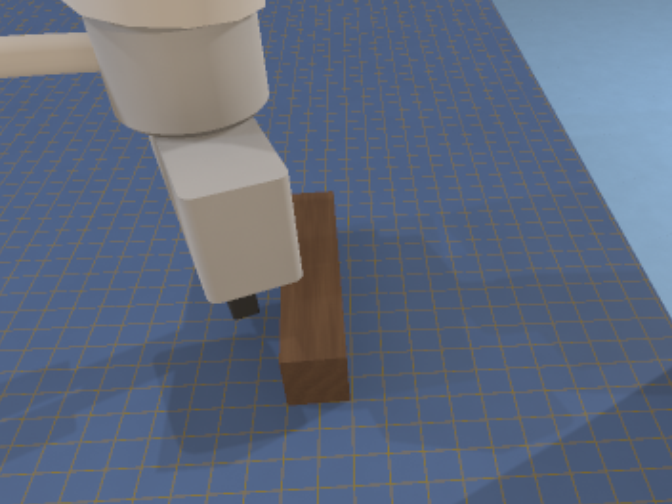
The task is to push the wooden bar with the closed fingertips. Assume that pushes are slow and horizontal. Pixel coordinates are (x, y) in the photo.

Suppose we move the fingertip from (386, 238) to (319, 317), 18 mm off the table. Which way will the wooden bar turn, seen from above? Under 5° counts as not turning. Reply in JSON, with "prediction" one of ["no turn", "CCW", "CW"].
{"prediction": "CW"}
